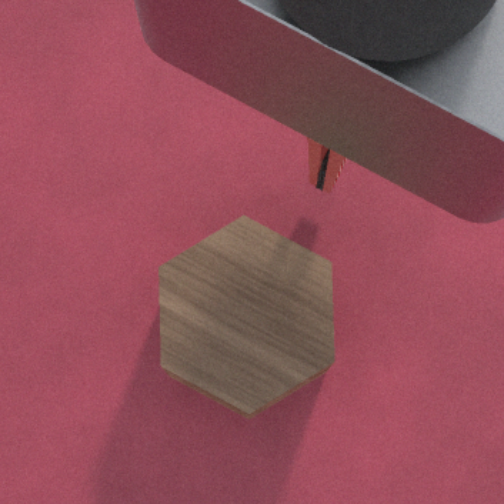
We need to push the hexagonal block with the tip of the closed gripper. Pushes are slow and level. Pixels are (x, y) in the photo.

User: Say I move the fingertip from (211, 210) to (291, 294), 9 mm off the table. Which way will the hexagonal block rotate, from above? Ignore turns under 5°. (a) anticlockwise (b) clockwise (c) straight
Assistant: b
